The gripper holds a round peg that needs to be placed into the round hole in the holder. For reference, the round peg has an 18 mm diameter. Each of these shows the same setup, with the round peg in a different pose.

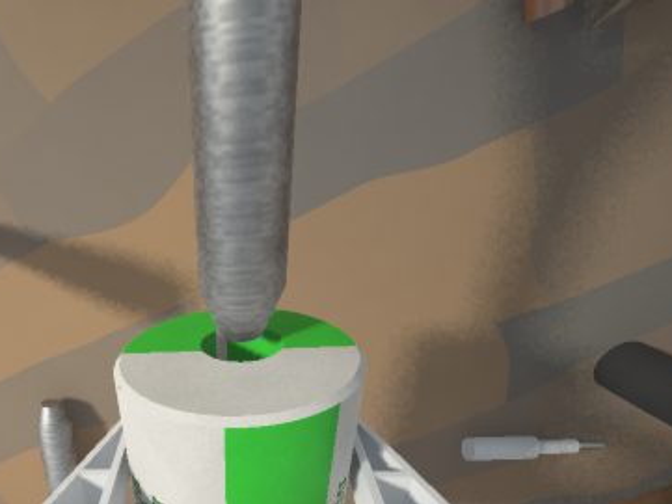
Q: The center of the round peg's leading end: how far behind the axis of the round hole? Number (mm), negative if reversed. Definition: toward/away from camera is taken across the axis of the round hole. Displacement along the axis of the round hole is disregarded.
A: 0
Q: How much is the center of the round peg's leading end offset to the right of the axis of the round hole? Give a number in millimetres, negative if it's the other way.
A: 0
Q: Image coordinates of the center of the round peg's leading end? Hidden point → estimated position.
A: (241, 333)
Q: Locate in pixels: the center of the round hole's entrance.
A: (241, 343)
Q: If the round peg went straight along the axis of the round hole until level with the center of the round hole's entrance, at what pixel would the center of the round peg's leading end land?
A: (241, 343)

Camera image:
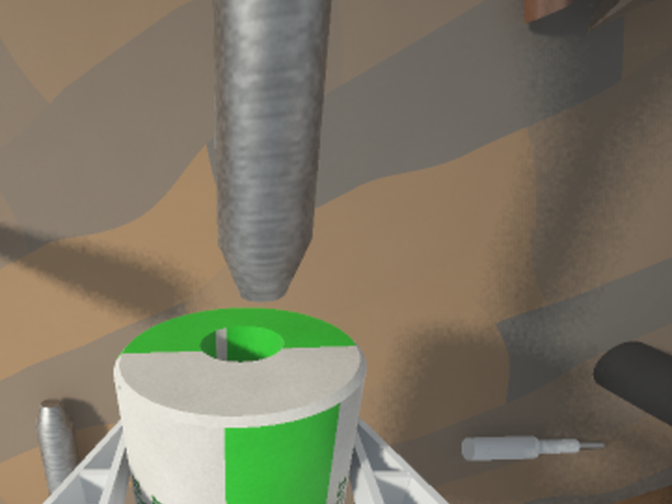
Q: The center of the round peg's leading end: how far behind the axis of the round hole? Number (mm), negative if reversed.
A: -1
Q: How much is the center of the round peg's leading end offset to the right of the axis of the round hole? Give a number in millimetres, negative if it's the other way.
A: +4
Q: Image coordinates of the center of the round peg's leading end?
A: (262, 293)
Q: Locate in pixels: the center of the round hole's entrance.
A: (241, 343)
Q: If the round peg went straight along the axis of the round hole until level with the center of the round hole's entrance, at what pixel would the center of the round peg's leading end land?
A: (261, 343)

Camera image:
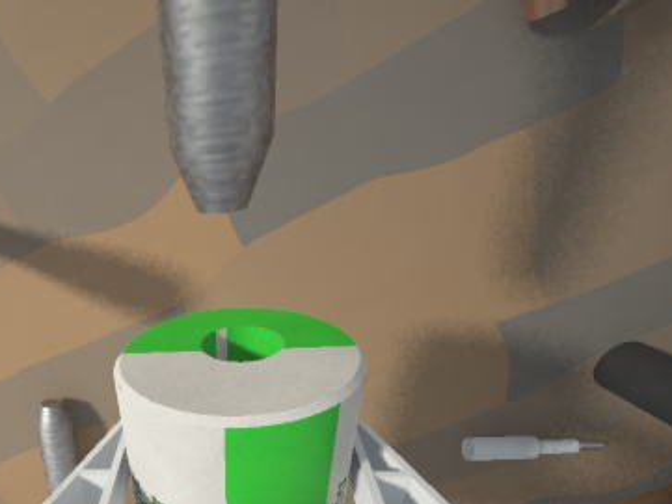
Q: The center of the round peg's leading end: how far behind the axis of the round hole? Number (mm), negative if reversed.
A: -5
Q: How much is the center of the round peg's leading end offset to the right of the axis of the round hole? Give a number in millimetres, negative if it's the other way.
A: -4
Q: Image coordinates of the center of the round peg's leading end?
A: (222, 208)
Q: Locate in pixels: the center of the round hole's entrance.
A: (241, 343)
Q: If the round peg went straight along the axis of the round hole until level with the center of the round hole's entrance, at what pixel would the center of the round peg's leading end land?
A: (225, 354)

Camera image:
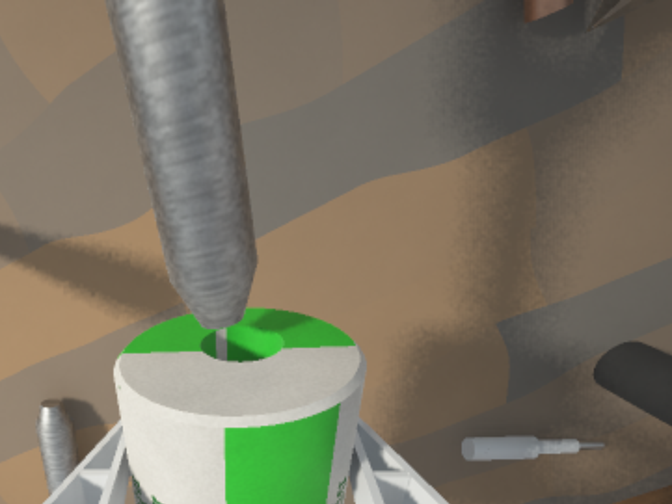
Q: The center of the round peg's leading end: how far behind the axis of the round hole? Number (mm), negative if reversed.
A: -2
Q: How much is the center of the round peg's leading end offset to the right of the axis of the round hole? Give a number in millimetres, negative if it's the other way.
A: -4
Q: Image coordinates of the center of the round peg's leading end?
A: (222, 319)
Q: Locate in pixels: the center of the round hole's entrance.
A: (241, 343)
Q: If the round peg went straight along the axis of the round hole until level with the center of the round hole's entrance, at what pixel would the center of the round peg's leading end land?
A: (222, 347)

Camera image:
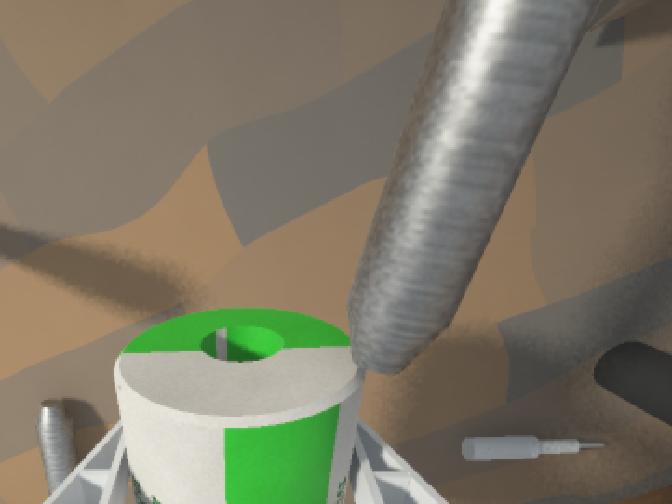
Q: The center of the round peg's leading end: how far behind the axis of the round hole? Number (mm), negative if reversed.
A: -10
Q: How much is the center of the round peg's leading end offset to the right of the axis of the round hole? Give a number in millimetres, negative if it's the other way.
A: +27
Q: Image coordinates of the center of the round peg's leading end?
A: (376, 363)
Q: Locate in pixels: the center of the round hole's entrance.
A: (241, 343)
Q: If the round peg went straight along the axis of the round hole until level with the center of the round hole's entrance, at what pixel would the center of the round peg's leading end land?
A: (375, 369)

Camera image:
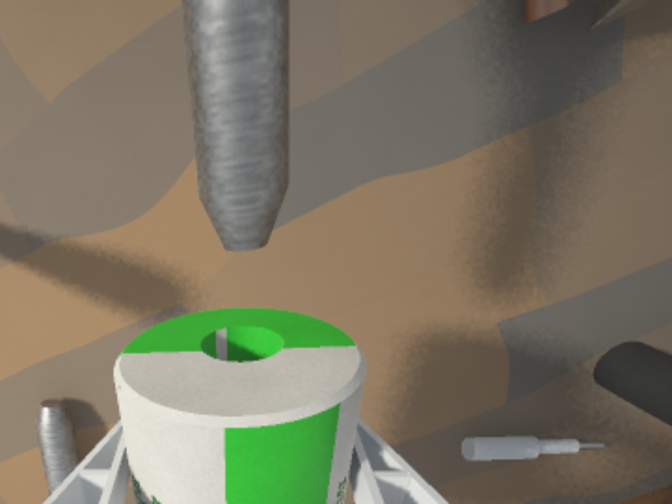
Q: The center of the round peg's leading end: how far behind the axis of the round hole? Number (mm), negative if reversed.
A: +8
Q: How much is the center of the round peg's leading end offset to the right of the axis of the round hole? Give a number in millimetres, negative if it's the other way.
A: +1
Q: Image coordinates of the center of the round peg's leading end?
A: (245, 245)
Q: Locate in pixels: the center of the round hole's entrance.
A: (241, 343)
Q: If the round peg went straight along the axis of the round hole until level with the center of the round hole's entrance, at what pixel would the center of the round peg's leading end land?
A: (245, 327)

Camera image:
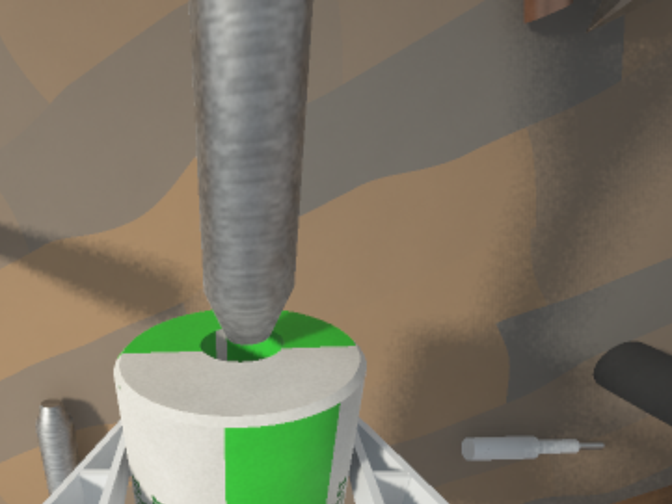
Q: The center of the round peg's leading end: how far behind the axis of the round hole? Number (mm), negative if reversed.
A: -3
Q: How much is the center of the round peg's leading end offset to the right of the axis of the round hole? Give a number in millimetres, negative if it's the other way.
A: +1
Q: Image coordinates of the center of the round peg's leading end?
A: (248, 334)
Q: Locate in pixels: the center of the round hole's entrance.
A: (241, 343)
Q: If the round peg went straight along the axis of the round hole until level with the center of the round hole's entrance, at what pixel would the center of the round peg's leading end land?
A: (247, 348)
